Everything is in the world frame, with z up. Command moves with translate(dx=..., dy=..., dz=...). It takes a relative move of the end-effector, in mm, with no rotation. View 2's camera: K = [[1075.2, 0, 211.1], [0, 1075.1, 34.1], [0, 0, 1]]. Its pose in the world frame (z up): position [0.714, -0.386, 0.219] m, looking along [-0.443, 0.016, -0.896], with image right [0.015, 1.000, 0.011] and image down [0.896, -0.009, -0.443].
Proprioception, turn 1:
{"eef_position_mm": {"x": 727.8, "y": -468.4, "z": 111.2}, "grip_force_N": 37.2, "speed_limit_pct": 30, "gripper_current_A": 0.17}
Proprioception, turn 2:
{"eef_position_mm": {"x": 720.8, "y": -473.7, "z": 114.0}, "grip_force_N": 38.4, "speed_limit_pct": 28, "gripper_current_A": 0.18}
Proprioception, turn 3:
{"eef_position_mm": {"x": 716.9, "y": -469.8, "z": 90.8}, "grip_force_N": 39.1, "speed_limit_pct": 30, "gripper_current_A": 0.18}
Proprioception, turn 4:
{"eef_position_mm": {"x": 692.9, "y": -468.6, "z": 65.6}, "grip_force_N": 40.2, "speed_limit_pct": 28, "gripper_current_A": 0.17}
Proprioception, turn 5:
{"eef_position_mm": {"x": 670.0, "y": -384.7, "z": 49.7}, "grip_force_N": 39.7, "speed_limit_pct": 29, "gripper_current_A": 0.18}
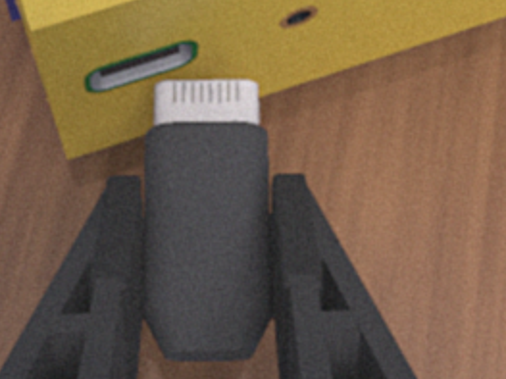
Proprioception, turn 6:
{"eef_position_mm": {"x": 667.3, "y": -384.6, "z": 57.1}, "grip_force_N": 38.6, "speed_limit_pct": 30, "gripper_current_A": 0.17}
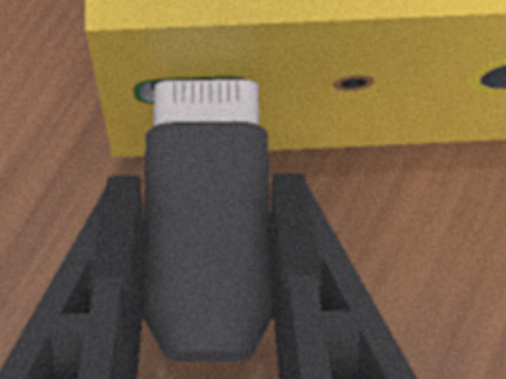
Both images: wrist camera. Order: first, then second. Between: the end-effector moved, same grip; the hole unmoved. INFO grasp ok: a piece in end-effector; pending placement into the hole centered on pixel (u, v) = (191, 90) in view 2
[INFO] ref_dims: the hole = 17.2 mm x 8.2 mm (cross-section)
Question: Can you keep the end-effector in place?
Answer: translate(dx=0.0, dy=0.0, dz=0.0)
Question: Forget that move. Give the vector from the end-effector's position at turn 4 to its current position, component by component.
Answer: {"x": -25.6, "y": 84.0, "z": -8.5}
